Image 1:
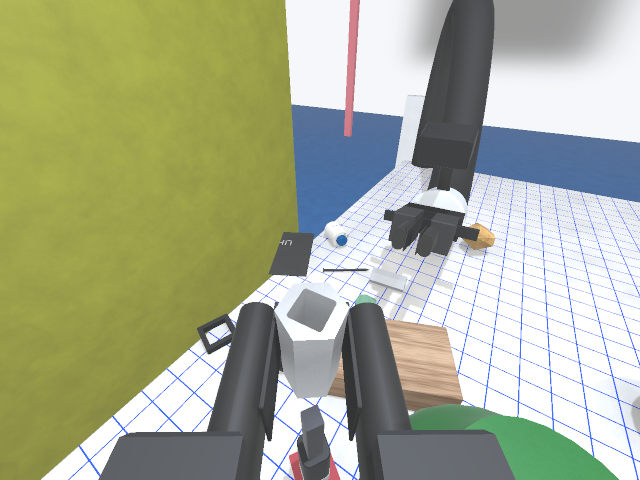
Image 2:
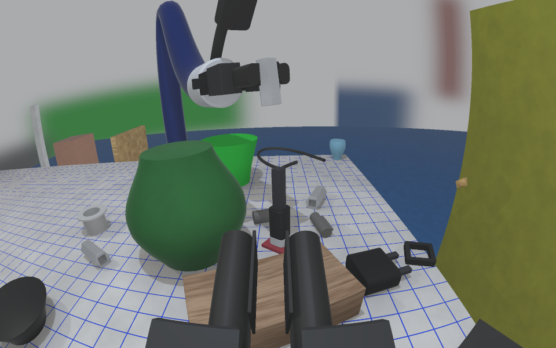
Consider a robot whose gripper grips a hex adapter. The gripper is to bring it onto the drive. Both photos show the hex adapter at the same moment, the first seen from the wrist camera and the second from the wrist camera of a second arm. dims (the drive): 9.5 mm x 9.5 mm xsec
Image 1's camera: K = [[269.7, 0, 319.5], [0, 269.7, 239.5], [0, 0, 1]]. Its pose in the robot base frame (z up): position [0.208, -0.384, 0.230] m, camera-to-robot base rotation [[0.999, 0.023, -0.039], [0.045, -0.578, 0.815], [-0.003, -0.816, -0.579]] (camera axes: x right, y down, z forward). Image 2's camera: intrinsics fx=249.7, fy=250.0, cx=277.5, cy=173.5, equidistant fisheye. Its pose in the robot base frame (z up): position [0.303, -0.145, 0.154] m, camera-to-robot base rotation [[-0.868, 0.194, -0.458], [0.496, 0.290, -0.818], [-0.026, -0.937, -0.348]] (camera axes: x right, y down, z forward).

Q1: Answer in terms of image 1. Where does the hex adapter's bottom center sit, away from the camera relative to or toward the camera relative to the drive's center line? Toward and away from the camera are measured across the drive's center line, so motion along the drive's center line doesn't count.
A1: toward
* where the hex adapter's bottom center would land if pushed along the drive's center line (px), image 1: (313, 433)
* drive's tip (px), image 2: (278, 168)
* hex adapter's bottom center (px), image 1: (310, 371)
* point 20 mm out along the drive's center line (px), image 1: (311, 398)
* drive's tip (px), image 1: (312, 417)
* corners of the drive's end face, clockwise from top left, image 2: (270, 169), (277, 166), (285, 167), (279, 170)
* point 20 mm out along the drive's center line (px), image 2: (277, 146)
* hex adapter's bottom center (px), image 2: (271, 105)

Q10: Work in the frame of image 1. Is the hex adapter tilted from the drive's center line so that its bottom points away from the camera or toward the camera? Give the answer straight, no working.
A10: away

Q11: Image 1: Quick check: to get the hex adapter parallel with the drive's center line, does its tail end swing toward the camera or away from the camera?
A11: away
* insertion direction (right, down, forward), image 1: [0.00, 0.82, 0.58]
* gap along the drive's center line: 55.0 mm
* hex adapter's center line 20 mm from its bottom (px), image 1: (311, 345)
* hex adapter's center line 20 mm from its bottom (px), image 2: (268, 82)
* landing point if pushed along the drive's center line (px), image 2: (273, 166)
